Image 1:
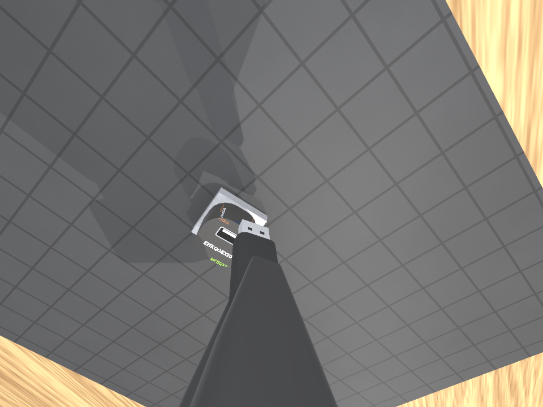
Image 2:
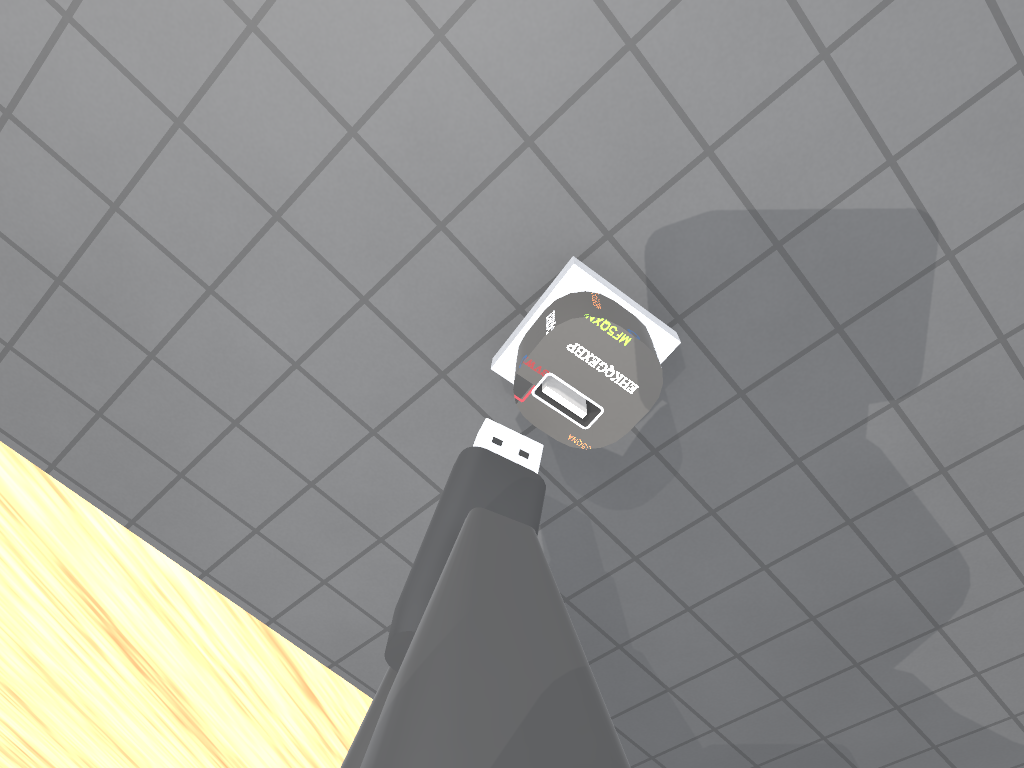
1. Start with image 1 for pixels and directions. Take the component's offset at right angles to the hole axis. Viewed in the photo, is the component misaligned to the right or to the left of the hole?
Right

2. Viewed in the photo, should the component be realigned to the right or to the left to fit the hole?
Left

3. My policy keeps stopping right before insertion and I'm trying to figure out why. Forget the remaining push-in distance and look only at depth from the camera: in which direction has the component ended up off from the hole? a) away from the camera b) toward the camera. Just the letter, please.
b

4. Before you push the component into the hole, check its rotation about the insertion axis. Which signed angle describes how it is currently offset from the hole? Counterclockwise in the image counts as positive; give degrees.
+11°

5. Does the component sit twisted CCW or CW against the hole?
It sits twisted 11° CCW.

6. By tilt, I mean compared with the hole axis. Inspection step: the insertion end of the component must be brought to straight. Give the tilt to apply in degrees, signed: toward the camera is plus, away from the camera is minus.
2°

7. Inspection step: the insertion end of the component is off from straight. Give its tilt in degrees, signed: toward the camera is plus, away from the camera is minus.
-2°

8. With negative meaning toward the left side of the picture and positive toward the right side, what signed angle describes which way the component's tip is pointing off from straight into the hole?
-6°
